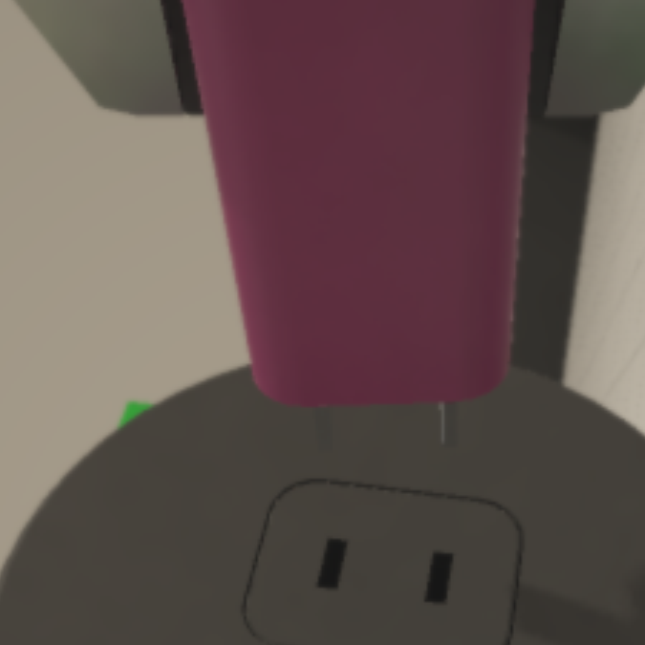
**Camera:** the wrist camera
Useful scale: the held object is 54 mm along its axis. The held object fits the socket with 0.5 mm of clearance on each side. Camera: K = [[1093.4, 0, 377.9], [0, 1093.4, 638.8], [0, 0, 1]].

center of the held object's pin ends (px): (387, 429)
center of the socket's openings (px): (385, 570)
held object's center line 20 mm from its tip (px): (378, 269)
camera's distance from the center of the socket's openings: 12.9 cm
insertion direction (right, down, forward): [0.01, 0.53, 0.85]
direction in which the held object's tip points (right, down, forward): [0.05, 0.55, 0.83]

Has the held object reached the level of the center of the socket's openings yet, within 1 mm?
no
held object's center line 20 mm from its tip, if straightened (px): (386, 273)

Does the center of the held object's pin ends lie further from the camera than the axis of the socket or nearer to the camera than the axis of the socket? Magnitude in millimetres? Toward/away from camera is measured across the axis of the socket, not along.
further, 4 mm

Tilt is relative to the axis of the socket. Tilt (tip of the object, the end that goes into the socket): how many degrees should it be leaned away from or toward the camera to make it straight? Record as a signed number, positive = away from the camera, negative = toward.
1.9°

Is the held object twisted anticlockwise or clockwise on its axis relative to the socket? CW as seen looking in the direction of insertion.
anticlockwise

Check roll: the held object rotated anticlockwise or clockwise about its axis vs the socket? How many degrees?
anticlockwise, 9.5 degrees

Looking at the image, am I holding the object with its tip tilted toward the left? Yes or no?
No

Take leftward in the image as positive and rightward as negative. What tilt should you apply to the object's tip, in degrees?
2.0°

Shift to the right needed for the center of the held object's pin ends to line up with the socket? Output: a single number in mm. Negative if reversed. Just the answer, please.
0
